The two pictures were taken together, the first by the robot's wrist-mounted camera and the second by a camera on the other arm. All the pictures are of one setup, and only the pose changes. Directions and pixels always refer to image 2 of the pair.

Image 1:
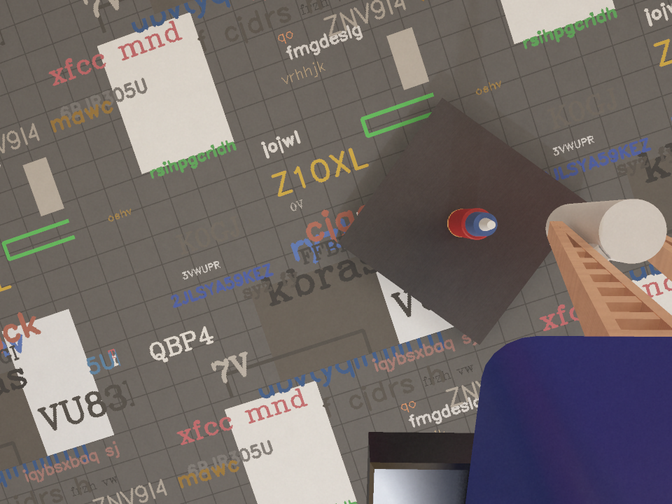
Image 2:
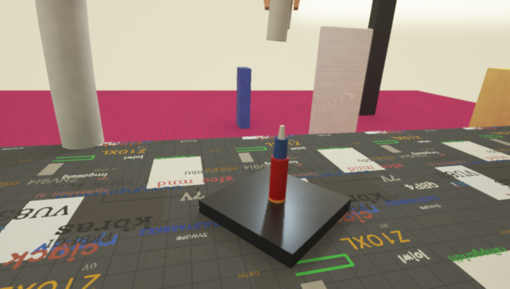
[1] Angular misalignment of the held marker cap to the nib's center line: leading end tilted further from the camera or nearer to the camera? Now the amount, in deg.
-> 0 degrees
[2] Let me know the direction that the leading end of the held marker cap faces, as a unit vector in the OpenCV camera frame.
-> [-0.10, 0.93, 0.36]

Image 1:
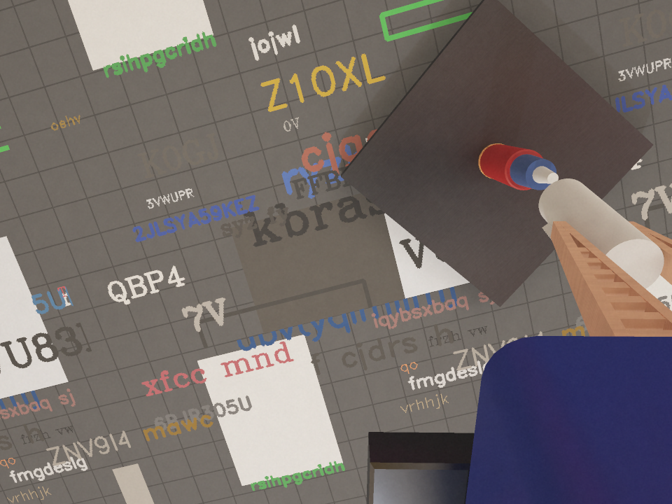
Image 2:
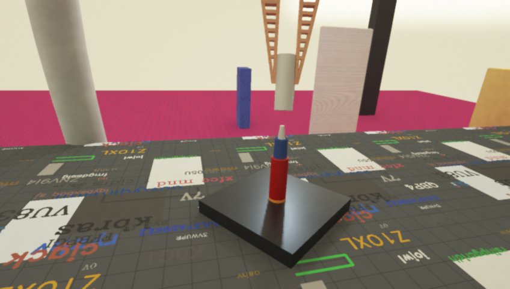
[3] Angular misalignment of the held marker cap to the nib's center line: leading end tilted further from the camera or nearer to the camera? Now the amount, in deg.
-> 12 degrees nearer
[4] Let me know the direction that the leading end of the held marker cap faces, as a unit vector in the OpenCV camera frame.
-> [-0.04, 0.99, 0.15]
